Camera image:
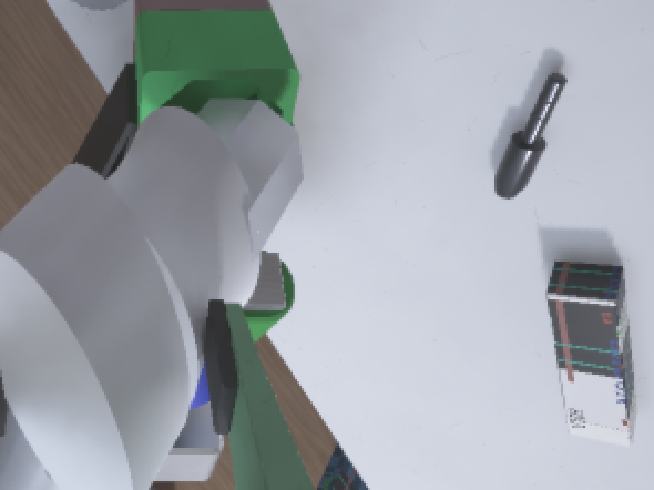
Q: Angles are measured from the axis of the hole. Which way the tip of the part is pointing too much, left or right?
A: It points too much to the right.
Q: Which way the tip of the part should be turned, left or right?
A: It should be turned to the left.
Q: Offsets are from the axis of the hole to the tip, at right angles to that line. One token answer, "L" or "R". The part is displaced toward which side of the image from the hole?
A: R
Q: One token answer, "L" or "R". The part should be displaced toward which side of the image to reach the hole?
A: L
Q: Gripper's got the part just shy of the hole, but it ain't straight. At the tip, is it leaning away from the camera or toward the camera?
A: Away
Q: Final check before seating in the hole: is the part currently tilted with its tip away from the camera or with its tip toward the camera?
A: It is tilted with its tip 11° away from the camera.
